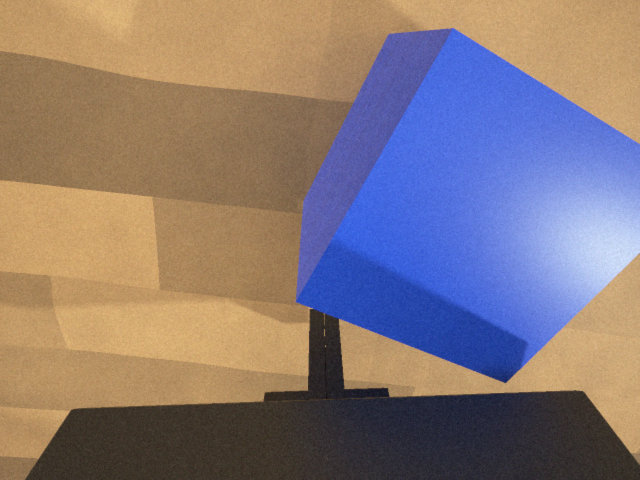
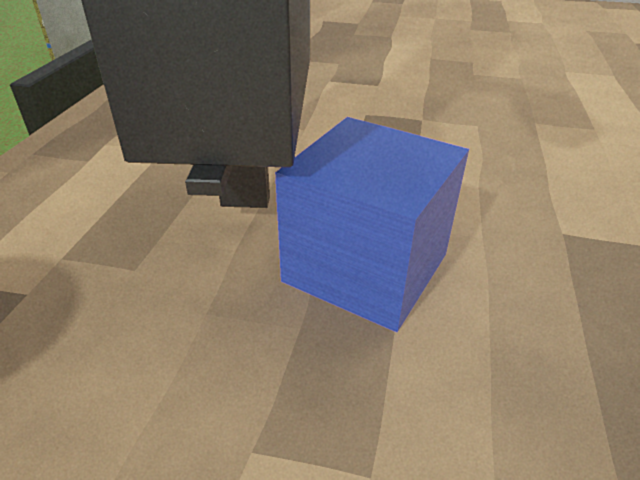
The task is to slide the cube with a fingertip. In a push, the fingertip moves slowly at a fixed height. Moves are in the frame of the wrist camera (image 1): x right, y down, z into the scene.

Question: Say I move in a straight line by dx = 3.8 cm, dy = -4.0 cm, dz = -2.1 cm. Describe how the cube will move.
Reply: It slides, and turns counterclockwise by about 30° (seen from above).

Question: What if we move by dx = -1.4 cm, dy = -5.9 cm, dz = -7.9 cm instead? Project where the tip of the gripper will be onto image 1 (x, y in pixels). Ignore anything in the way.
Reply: [238, 59]

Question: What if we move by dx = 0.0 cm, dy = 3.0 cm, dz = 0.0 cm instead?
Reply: [324, 417]

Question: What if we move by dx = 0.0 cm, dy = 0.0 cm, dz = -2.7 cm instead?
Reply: [326, 355]

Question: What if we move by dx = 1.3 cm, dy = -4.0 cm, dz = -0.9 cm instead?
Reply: [363, 218]
